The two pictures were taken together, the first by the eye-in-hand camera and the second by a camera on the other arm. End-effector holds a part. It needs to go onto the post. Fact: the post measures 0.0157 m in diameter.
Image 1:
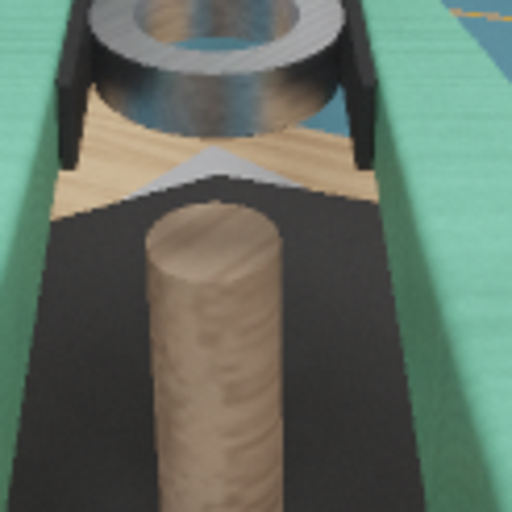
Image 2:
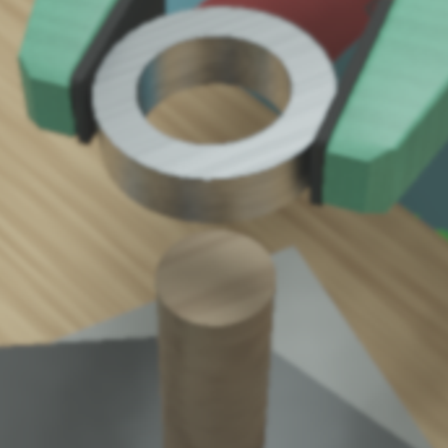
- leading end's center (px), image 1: [216, 75]
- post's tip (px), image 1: [213, 240]
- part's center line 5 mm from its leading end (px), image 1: [216, 33]
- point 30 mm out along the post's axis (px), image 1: [205, 8]
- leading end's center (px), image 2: [214, 138]
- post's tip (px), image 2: [215, 276]
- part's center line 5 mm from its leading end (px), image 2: [214, 106]
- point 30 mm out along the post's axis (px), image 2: [217, 106]
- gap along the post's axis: 22.9 mm
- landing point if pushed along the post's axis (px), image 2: [213, 264]
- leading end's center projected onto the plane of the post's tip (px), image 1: [221, 250]

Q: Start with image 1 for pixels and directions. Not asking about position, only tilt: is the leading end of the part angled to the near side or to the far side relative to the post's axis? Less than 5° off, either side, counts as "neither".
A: neither

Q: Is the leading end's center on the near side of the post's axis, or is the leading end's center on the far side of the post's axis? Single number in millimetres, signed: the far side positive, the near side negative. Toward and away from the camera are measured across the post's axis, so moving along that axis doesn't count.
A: -1.9

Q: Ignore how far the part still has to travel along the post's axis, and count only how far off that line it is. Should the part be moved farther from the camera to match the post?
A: Yes

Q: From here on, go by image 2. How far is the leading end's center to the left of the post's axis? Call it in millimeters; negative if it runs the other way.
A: 0.3

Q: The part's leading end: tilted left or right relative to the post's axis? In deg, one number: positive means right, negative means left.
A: 1.2

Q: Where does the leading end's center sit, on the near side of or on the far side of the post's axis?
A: far side

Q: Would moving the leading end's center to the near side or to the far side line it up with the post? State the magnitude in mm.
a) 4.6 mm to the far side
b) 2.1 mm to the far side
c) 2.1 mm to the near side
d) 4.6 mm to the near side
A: c
